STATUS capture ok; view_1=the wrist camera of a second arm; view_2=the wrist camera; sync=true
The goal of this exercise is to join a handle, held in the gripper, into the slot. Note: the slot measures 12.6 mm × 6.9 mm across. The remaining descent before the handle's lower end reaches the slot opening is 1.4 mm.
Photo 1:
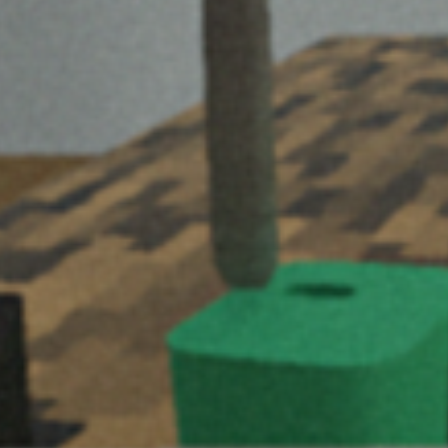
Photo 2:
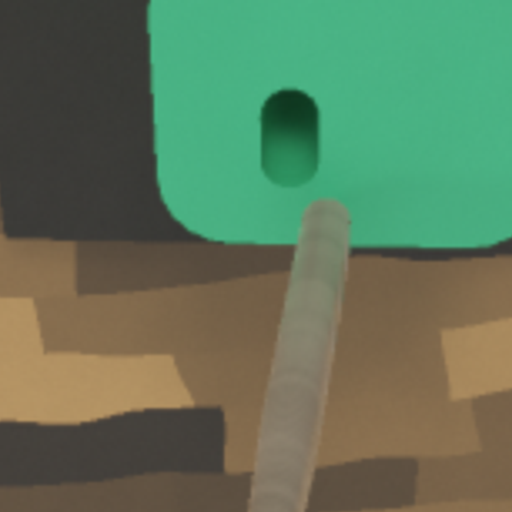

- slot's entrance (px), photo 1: (318, 290)
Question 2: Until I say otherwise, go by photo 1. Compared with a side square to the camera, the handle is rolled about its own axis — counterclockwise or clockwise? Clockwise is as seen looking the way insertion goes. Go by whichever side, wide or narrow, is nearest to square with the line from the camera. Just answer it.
clockwise
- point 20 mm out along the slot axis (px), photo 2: (282, 231)
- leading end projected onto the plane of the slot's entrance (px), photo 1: (247, 295)
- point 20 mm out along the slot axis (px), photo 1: (311, 166)
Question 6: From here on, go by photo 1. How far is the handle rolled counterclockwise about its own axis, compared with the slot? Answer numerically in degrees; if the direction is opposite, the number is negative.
-1
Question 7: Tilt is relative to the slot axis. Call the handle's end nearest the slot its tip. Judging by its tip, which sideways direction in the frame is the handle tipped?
Left
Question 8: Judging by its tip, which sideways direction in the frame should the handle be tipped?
Right
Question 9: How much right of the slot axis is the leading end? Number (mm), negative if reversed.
-11.3
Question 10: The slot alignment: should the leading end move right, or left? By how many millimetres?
right, 11.3 mm
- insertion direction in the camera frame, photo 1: [0.04, 0.95, 0.32]
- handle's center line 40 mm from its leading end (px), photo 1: (236, 30)
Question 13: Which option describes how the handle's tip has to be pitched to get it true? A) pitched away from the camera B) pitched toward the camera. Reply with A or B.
A
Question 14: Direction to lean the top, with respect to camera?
Toward the camera.
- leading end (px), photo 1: (246, 286)
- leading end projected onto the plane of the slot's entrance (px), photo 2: (329, 217)
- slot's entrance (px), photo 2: (289, 139)
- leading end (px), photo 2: (328, 223)
